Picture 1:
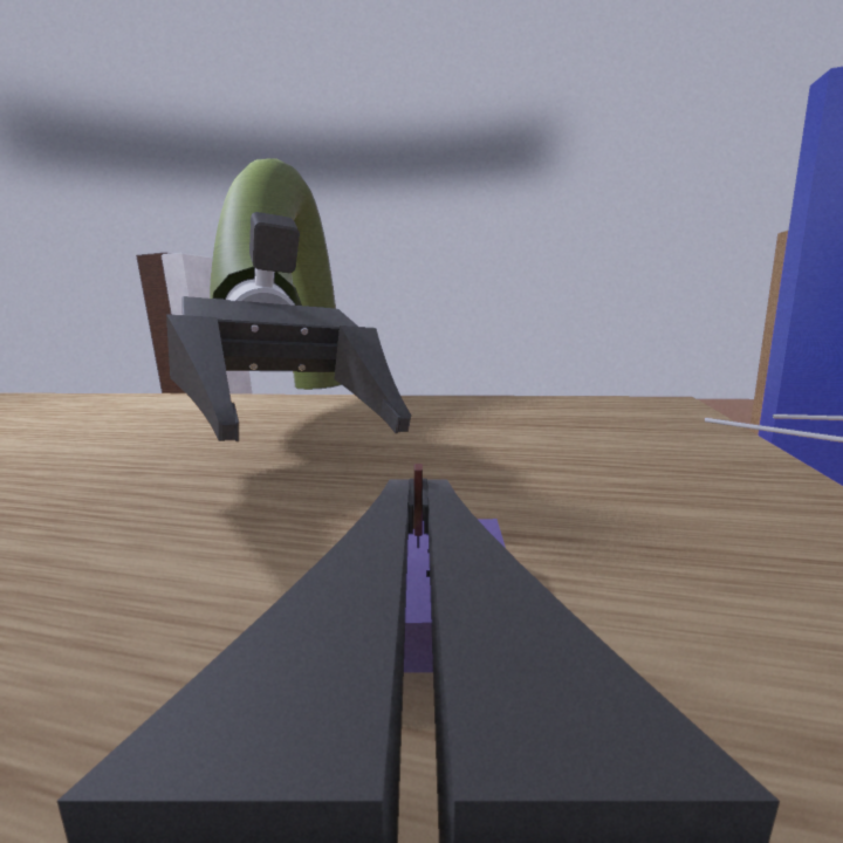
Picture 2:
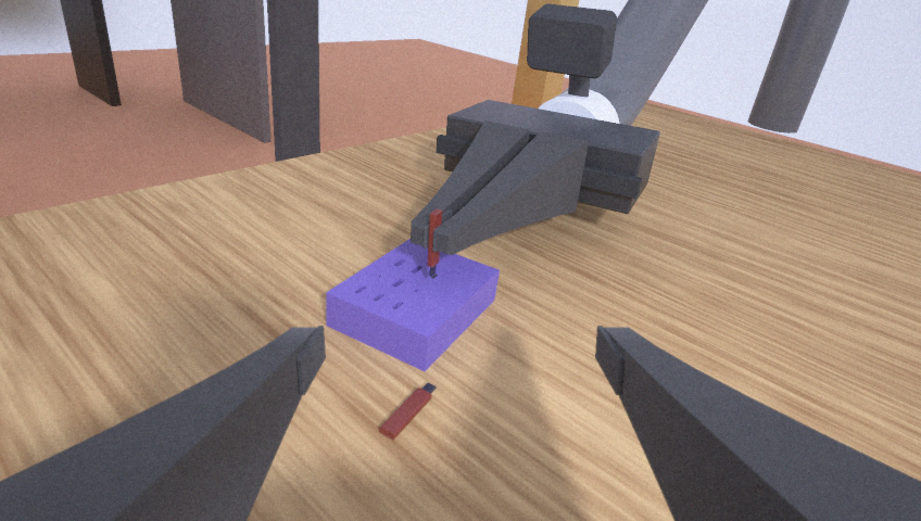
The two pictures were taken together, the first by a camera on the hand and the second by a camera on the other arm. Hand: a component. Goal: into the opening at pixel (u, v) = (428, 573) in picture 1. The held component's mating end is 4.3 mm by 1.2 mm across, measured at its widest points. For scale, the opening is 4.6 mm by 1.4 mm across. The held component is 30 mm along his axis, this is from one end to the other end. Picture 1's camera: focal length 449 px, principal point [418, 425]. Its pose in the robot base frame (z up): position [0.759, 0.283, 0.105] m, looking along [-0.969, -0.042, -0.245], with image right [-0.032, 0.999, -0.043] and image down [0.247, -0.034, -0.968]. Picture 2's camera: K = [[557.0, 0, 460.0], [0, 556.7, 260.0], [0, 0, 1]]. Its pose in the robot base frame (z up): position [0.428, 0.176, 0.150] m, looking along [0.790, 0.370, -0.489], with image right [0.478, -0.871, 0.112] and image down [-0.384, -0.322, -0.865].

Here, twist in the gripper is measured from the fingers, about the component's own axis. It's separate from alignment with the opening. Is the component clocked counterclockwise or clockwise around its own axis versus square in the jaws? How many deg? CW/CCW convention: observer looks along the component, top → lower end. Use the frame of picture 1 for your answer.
Hard to tell from this view: probably between 32.0° clockwise and 7.0° counterclockwise. A closer look or another angle would help.
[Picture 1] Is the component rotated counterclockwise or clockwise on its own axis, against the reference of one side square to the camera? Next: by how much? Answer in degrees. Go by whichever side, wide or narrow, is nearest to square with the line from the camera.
Hard to tell from this view: somewhere between 6.0° clockwise and 33.0° counterclockwise. I'd look again from closer, or from another side.
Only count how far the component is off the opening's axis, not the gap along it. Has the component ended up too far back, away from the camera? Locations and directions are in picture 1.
Yes
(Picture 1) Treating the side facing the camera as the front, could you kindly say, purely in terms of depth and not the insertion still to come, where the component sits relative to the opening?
Behind it
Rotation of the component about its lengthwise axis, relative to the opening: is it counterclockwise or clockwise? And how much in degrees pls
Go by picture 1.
Hard to tell from this view: probably between 21.0° clockwise and 18.0° counterclockwise. A closer look or another angle would help.
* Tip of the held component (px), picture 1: [418, 545]
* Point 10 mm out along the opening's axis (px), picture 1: [426, 547]
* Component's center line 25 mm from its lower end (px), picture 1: [418, 480]
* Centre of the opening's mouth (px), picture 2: [434, 276]
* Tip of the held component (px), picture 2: [432, 274]
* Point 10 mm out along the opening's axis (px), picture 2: [436, 257]
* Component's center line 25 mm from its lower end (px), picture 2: [435, 222]
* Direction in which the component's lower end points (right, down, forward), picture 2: [-0.07, 0.88, 0.47]
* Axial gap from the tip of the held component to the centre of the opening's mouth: 6.2 mm
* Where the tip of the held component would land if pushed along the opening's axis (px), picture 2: [431, 286]
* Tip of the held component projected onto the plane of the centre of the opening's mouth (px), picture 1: [419, 560]
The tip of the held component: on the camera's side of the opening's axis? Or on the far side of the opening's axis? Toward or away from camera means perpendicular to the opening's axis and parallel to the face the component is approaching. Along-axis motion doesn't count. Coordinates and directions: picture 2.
Camera's side
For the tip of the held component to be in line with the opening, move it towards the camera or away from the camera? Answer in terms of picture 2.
Away
